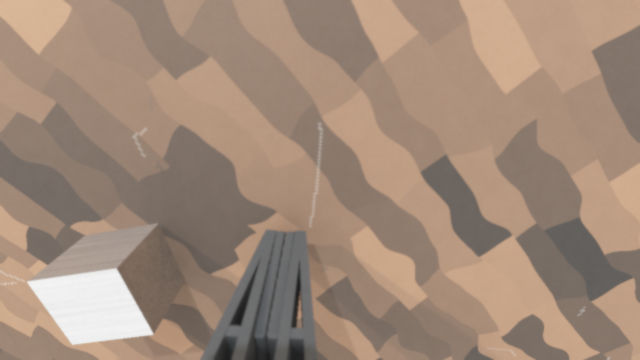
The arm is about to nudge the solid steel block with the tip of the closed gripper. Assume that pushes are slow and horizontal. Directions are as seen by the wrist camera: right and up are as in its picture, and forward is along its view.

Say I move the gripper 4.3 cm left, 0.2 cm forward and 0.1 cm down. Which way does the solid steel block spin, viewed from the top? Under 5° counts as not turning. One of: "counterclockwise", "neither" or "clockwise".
counterclockwise

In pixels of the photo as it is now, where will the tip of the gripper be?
(132, 245)

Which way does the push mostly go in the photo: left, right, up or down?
left

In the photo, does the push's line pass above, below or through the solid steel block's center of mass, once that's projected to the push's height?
Above it

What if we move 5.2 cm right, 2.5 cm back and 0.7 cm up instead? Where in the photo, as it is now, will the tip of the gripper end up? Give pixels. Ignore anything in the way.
(541, 233)
